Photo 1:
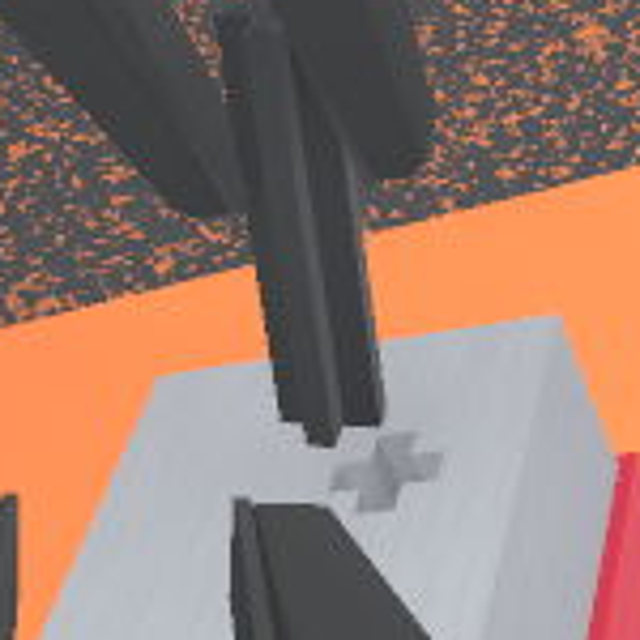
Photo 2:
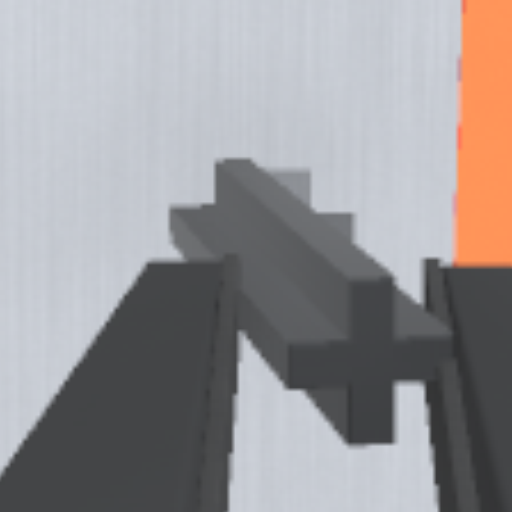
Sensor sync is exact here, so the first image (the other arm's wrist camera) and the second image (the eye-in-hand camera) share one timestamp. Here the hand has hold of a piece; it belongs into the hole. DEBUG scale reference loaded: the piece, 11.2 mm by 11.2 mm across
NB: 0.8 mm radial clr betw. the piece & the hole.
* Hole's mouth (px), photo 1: x=385, y=471
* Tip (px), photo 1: x=333, y=418
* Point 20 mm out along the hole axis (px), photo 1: x=318, y=329
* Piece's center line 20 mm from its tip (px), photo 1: x=310, y=261
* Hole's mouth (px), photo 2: x=285, y=236
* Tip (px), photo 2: x=231, y=220
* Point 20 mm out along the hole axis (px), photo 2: x=282, y=308
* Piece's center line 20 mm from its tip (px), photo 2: x=279, y=268
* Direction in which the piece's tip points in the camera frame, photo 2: [-0.22, -0.11, 0.97]
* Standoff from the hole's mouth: 5.7 mm
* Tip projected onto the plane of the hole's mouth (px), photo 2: x=234, y=202
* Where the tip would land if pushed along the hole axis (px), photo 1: x=352, y=456

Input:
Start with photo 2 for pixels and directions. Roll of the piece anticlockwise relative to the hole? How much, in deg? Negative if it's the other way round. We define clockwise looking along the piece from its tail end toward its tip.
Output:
+0.2

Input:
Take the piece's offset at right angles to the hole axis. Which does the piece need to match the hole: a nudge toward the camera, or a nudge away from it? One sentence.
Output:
It needs a nudge away from the camera.

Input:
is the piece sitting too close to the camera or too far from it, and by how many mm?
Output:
too close to the camera, 2.9 mm

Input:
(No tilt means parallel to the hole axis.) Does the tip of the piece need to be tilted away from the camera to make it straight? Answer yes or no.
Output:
no

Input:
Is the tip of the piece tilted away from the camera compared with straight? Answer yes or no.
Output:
yes

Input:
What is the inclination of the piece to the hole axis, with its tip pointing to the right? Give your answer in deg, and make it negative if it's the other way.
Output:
-12.5

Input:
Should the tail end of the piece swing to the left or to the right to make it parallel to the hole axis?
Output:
Left

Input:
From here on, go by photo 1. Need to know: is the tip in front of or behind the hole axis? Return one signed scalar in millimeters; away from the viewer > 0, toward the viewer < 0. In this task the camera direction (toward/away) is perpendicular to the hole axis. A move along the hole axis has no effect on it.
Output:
+5.1

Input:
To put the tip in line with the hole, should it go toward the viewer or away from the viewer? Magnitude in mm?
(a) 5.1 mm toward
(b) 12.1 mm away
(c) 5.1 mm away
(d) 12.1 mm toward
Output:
a
